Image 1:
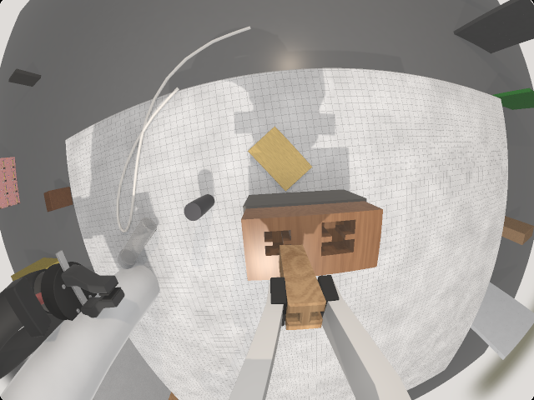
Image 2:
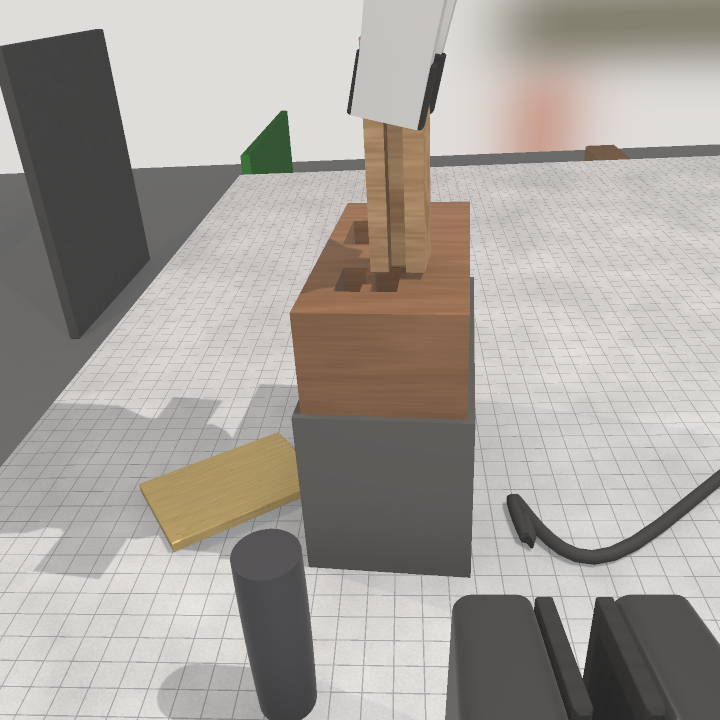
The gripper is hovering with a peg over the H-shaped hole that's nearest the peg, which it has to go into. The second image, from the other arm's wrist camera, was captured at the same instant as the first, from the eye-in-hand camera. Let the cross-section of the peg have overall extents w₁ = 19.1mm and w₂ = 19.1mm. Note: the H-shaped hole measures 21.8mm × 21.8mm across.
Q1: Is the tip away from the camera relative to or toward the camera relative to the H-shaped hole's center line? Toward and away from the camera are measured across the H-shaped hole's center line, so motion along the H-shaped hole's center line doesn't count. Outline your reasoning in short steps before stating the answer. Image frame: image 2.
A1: Image 2: tip at (401, 265), H-shaped hole at (368, 279)
Image 1: tip at (290, 254), H-shaped hole at (278, 243)
Let g be the gap along the axis, d the offset away from image 2's camera, and s the offset to the right in image 2
s ≈ 11.8 mm
In image 2 it looks 4.5 mm out along the axis: 0.93 g + 0.38 d - 0.01 s = 4.5
In image 1 it looks 9.1 mm across the axis (right is positive): 1.0 d + 0.04 s = 9.1
Solving: g = 1.4 mm, d = 8.6 mm
Final answer: away
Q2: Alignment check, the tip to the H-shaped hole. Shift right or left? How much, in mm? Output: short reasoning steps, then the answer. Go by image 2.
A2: Tip at (401, 265), H-shaped hole at (368, 279)
Gap along the axis ≈ 1.5 mm
Pushed straight in, it lands at (401, 269)
Its miss has a component of 33.1 px right
Scale that way ≈ 2.8 px/mm
Offset = 33.1 / 2.8 = 11.8 mm
Final answer: left, 11.8 mm
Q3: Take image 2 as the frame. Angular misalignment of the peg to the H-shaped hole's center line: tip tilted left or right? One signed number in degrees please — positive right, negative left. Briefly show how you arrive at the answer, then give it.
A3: Tip at (401, 265)
30 mm back along its center line: (399, 182)
If it were straight, that would be at (399, 182)
The difference has a component of 0.3 px left
At about 2.94 px/mm, that's 0.3 / 2.94 = 0.1 mm
Its rear end leans asin(0.1 / 30) = 0° that way
Final answer: 0
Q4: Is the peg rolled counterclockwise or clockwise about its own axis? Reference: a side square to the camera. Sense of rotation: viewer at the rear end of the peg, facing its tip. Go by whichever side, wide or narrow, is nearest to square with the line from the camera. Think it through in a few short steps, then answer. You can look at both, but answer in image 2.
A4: Across its tip, its midline runs from (378, 264) to (425, 265)
Square to the camera, that would run from (377, 266) to (425, 264)
So it's rolled about 9° clockwise
Final answer: clockwise
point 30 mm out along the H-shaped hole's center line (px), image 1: (280, 259)
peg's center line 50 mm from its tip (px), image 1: (298, 288)
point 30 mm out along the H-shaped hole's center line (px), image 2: (364, 195)
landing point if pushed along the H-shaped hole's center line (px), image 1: (290, 254)
